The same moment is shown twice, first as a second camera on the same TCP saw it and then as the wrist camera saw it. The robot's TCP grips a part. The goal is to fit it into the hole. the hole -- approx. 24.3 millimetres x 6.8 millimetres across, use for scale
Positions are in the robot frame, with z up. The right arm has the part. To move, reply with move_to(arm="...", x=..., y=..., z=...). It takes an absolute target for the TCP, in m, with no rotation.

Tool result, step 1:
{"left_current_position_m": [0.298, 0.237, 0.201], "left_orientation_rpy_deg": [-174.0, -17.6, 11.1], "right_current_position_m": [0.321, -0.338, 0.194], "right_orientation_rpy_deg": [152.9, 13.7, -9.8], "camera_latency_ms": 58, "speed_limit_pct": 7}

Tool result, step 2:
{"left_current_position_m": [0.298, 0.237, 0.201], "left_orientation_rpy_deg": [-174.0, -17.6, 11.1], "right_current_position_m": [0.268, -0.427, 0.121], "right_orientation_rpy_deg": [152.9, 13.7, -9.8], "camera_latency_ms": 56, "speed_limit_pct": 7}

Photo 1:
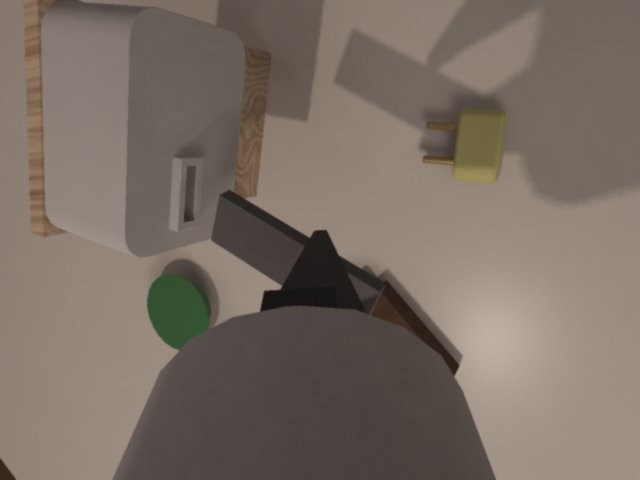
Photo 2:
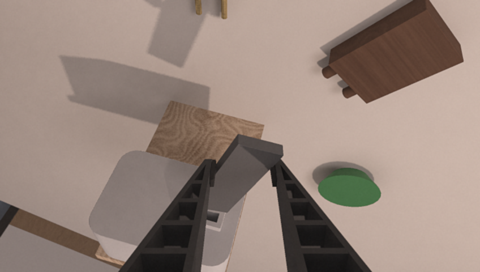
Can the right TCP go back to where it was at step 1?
move_to(arm="right", x=0.321, y=-0.338, z=0.194)
